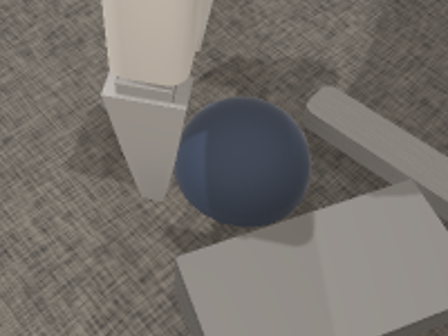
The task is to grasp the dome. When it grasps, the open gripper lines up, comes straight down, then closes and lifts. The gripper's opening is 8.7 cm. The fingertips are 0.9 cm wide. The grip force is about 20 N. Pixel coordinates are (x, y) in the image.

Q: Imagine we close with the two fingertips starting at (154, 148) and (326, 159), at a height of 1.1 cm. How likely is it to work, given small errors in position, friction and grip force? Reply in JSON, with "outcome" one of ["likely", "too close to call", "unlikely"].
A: {"outcome": "likely"}
